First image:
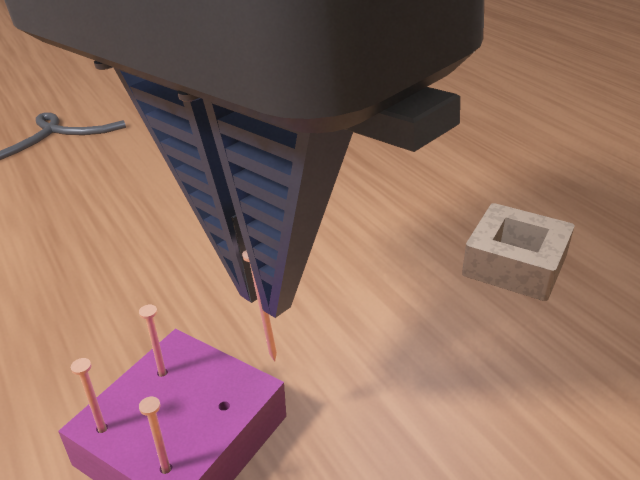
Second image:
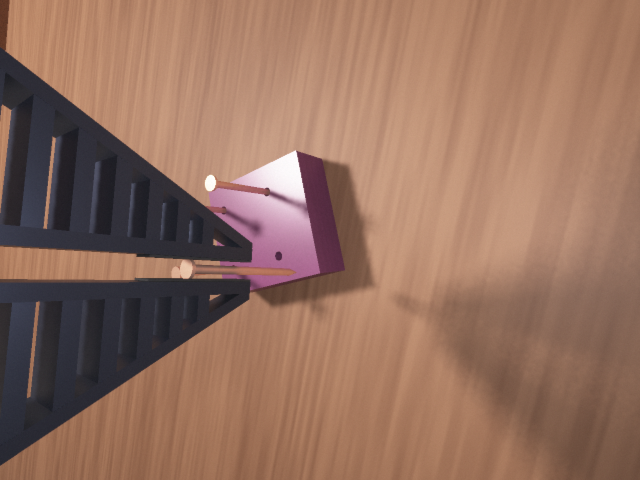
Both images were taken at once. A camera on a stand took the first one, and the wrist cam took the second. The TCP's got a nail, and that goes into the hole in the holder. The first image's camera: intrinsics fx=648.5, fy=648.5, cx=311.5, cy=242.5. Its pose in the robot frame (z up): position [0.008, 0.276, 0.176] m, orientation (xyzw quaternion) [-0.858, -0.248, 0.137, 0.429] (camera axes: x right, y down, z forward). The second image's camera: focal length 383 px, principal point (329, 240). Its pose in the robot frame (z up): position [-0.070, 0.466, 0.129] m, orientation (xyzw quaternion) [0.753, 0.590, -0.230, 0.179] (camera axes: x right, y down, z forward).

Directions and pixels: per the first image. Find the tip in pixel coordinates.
(274, 361)
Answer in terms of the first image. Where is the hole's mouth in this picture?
(224, 406)
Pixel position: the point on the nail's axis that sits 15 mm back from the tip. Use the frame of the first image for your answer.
(267, 325)
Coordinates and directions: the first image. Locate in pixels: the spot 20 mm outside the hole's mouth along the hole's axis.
(217, 360)
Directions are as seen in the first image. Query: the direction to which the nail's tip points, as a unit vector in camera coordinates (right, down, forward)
[0.12, 0.81, 0.57]
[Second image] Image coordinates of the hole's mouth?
(278, 256)
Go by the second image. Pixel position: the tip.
(296, 272)
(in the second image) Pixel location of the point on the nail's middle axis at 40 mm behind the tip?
(191, 269)
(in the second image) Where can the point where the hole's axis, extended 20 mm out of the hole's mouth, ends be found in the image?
(239, 257)
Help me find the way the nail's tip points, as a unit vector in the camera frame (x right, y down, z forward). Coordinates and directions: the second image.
[0.60, 0.09, 0.80]
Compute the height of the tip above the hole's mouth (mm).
10.7 mm
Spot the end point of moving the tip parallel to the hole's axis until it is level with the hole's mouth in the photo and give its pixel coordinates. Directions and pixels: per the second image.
(314, 270)
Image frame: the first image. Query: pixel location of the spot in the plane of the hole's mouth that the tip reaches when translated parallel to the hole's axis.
(276, 384)
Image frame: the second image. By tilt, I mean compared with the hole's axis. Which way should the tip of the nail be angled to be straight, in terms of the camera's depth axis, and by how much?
Away from the camera, 2°
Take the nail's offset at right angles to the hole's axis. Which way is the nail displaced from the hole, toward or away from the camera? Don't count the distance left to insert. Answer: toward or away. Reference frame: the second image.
toward
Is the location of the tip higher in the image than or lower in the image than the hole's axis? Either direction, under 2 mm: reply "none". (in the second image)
lower
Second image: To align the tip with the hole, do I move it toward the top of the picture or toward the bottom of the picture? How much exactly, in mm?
up, 6.3 mm
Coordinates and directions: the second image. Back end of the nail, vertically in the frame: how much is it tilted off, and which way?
5°, up
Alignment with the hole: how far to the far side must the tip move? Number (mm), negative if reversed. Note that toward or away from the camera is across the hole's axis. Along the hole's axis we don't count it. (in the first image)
-5.6
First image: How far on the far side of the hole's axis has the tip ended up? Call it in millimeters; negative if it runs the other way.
+5.6
